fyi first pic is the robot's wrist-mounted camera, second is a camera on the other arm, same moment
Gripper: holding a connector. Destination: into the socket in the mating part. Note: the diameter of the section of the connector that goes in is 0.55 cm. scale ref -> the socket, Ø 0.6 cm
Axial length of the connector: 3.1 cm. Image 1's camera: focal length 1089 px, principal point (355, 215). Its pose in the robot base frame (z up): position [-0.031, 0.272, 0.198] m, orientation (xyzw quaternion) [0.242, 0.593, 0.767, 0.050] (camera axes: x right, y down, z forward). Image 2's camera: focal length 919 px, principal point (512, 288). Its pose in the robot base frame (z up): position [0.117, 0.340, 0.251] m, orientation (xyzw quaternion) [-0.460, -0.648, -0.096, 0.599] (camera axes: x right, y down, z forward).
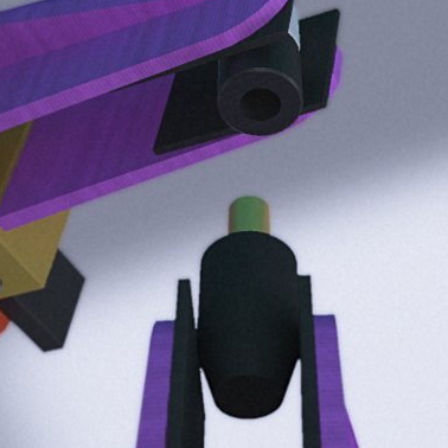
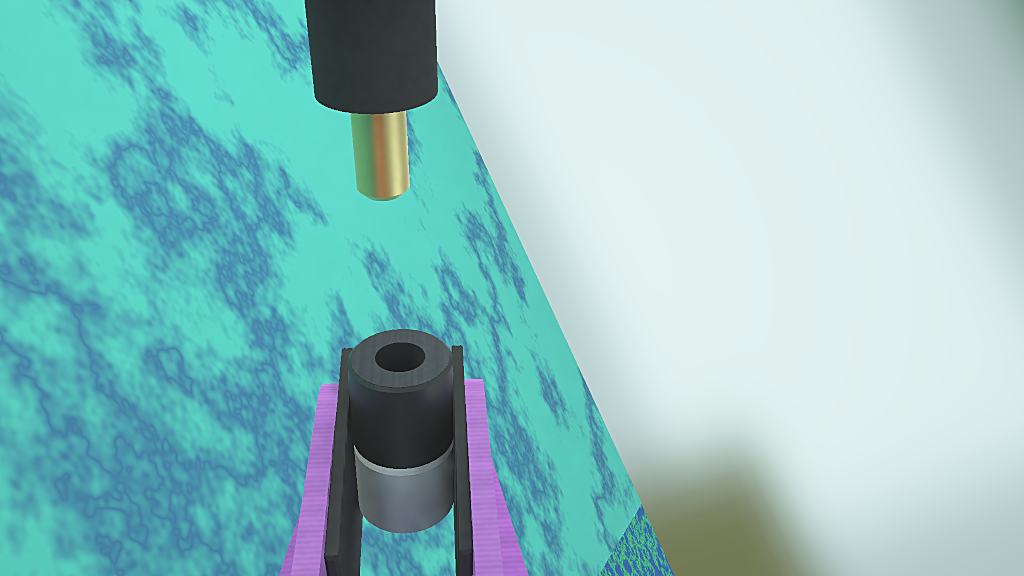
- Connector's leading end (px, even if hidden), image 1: (249, 207)
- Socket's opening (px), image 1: (260, 104)
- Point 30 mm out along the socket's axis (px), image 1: (262, 249)
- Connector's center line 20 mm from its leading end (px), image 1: (248, 320)
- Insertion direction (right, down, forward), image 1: [-0.07, -0.68, 0.73]
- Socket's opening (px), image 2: (400, 357)
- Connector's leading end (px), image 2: (383, 193)
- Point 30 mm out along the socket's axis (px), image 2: (389, 118)
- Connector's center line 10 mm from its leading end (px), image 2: (377, 101)
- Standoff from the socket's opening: 22 mm
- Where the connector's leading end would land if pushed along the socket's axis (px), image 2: (392, 364)
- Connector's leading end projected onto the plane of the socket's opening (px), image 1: (248, 103)
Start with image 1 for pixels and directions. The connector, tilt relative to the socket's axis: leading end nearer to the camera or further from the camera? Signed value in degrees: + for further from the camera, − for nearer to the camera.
1
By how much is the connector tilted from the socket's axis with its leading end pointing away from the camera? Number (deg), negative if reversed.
1
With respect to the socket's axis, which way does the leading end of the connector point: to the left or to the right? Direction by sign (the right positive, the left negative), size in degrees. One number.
0
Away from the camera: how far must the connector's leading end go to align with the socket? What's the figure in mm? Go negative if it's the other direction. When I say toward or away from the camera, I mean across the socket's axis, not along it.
0
